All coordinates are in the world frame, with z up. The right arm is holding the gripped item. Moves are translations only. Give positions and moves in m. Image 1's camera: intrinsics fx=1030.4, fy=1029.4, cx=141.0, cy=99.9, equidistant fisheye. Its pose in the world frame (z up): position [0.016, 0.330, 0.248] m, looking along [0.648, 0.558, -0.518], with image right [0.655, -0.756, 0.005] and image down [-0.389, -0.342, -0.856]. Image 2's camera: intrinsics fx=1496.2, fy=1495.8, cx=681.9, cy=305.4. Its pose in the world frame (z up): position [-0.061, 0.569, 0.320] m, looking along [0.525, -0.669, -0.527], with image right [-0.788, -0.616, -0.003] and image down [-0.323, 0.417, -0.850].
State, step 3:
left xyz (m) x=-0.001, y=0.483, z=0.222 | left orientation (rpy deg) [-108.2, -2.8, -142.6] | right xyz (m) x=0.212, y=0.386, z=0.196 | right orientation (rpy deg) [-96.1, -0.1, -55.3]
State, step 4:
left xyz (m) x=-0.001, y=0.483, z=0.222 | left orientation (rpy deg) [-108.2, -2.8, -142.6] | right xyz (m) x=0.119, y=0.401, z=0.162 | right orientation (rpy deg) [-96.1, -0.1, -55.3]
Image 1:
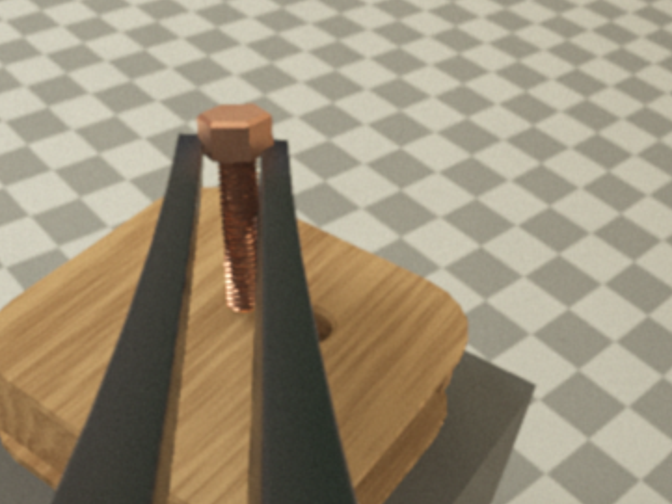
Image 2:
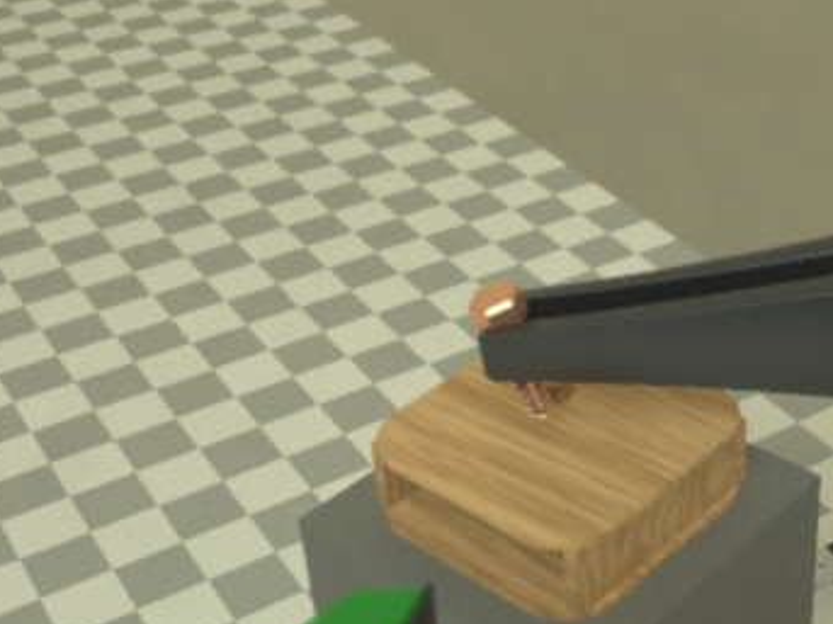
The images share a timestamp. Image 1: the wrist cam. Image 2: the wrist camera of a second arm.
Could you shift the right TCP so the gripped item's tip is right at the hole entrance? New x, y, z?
x=0.123, y=0.392, z=0.160
